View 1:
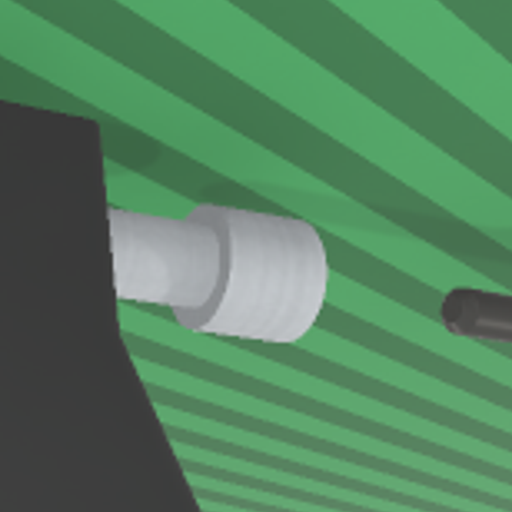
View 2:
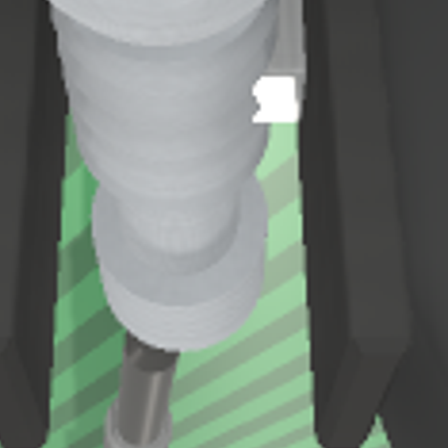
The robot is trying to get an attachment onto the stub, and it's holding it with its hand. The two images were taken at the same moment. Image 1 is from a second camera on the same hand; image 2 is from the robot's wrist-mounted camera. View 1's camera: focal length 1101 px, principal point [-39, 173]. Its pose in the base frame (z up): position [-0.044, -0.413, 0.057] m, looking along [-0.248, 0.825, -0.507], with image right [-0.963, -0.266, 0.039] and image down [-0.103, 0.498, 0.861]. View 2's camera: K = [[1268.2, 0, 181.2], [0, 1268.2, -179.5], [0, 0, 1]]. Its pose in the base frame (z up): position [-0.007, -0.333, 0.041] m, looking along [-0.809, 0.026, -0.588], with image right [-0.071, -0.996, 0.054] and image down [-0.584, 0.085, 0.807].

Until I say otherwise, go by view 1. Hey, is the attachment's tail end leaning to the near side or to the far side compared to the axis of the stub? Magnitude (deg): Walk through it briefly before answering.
If it were straight, the attachment would be seen about 52° from end-on
It's seen about 57° from end-on
Its tail end leans 57 - 52 = 5° to the far side, so its leading end points to the near side
=> 5° to the far side
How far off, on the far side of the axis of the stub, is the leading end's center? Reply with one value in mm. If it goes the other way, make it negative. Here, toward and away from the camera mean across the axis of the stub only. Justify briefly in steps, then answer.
View 1: leading end at [291, 281], stub at [451, 309]
View 2: leading end at [182, 267], stub at [153, 338]
Let g be the gap along the axis, d the offset away from view 1's camera, and s the offset downward in view 1
s ≈ -0.2 mm
In view 1 it looks 14.5 mm out along the axis: 0.7 g + 0.71 d = 14.5
In view 2 it looks 1.3 mm across the axis (right is positive): -0.95 d - 0.3 s = 1.3
Solving: g = 22.0 mm, d = -1.3 mm
=> -1.3
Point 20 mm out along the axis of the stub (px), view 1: [298, 284]
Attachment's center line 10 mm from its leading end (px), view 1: [200, 266]
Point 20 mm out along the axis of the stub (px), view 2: [164, 270]
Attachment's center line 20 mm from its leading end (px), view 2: [175, 156]
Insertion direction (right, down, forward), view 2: [-0.06, 0.59, 0.81]
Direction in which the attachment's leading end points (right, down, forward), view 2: [0.02, 0.62, 0.78]
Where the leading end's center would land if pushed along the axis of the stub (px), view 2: [167, 343]
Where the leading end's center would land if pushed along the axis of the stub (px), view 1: [461, 309]
